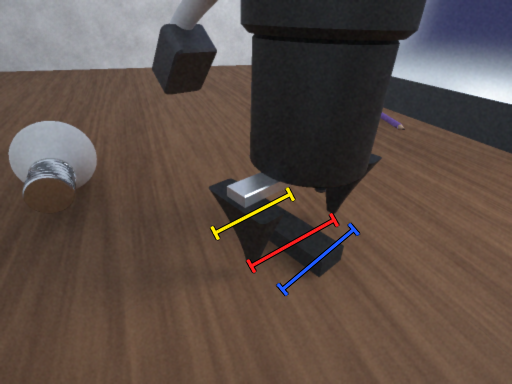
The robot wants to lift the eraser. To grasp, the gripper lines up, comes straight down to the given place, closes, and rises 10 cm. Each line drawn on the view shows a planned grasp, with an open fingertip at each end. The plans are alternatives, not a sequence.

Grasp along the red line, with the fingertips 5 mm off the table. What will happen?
It's held firmly, and lifts cleanly.

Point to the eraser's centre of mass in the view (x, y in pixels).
(297, 238)

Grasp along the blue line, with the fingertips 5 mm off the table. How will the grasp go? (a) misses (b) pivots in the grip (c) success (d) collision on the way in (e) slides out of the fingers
c
